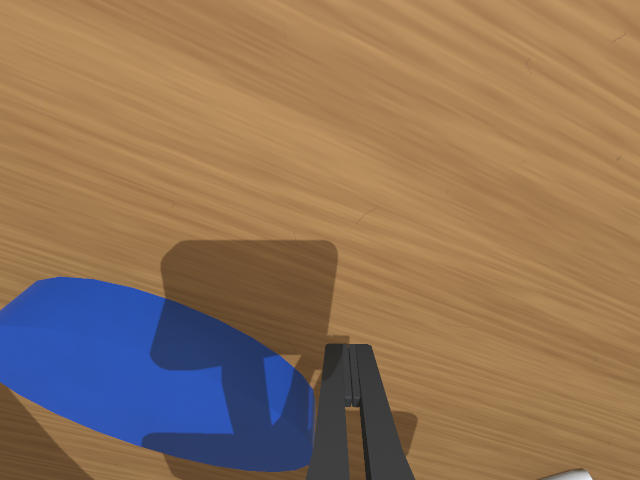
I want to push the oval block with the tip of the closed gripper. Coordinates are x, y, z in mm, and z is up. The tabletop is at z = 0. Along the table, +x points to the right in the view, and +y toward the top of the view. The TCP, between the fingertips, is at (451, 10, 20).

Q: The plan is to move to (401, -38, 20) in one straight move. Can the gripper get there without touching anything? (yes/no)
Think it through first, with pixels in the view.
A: Path of the gripper's tip: (347, 347) to (224, 425)
Height above the table: 20 mm to 20 mm
After 32 mm, a finger hits the oval block at (261, 403).
Answer: no

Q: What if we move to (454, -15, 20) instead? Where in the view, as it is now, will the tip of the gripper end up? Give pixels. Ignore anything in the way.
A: (351, 393)

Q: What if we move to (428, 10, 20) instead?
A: (280, 347)
